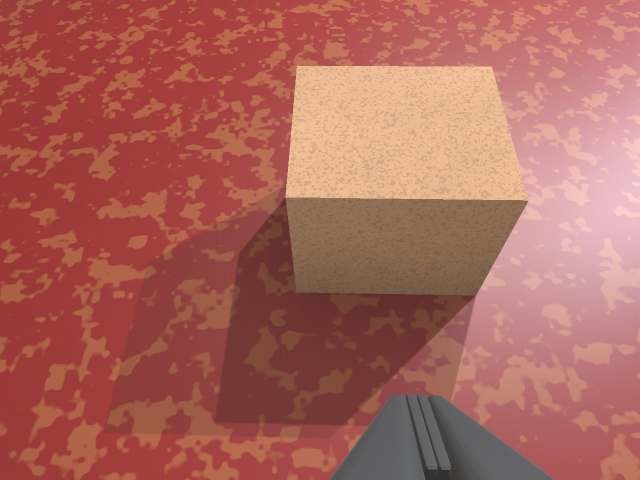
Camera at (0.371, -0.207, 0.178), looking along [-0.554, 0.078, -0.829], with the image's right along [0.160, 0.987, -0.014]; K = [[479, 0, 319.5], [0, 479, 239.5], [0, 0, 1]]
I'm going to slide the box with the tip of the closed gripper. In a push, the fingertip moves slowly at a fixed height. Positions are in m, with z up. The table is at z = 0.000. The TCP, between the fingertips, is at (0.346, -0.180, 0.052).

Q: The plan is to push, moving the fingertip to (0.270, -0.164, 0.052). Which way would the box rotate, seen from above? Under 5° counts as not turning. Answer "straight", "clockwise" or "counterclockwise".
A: straight
